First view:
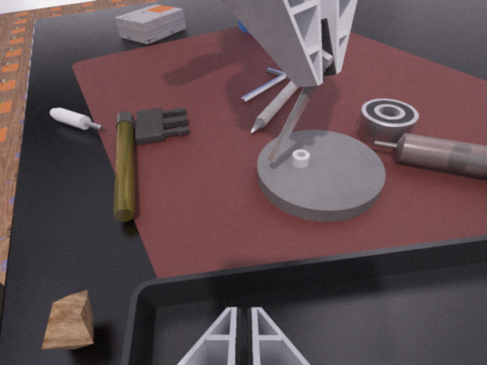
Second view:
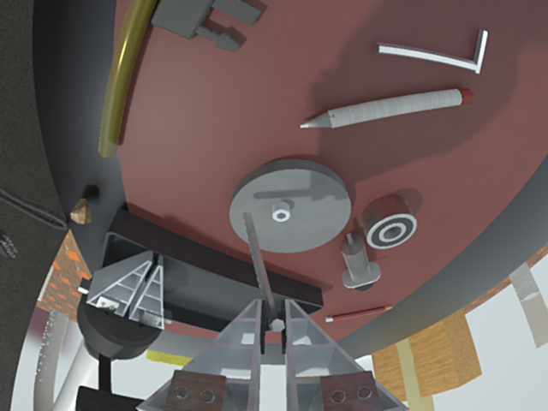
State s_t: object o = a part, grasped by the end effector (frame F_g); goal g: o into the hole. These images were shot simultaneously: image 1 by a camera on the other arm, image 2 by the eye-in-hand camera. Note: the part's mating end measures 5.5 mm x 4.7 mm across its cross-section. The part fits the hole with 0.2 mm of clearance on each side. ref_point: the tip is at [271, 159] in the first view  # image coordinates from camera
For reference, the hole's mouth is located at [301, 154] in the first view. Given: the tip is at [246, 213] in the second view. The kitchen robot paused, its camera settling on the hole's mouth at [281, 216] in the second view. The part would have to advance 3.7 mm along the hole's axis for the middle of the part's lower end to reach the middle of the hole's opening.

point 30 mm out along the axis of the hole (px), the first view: [306, 109]
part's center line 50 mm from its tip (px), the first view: [312, 82]
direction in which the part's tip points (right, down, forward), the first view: [-0.32, 0.66, 0.68]
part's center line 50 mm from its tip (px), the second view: [269, 304]
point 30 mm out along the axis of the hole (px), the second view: [284, 260]
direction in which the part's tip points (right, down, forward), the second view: [-0.25, -0.86, 0.45]
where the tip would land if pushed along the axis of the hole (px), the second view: [246, 208]
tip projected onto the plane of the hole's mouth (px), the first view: [271, 164]
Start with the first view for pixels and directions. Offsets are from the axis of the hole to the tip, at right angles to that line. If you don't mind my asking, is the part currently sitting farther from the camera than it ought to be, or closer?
closer
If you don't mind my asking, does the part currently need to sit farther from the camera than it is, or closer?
farther
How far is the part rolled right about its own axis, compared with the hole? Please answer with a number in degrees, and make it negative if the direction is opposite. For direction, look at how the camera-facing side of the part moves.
-7
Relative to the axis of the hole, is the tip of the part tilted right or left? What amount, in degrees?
left, 21°
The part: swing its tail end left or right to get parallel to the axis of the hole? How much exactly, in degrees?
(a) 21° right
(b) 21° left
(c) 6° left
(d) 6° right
b
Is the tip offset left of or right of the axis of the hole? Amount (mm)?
left, 17 mm
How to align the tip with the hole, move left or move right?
right
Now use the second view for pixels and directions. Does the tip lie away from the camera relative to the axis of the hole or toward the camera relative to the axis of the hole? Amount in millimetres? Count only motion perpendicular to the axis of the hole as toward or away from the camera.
toward, 6 mm
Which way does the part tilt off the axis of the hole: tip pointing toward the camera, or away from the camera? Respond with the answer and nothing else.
toward
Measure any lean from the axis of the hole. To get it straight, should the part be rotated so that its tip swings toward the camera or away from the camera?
Away from the camera
